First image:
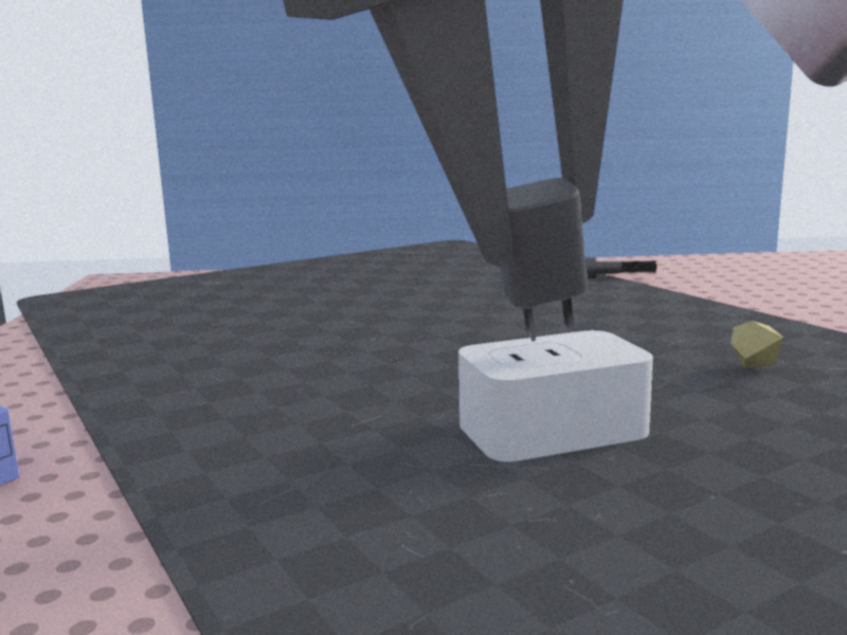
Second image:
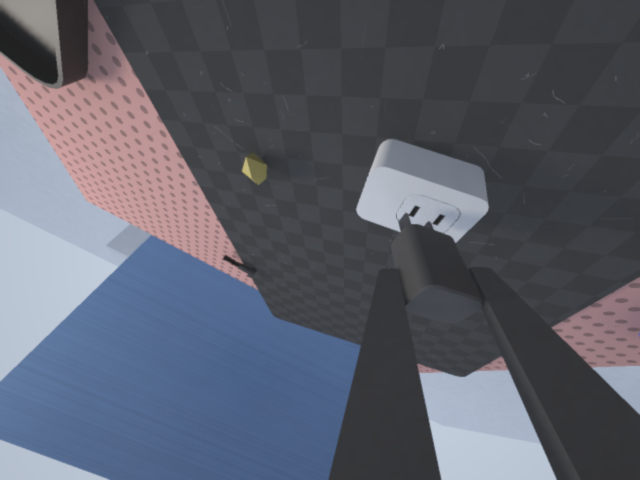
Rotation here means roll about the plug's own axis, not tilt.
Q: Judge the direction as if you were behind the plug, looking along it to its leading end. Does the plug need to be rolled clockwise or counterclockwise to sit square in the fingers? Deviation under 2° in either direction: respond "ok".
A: counterclockwise
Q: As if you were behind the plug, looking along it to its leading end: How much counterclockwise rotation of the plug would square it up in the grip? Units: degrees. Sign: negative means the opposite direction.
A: 27
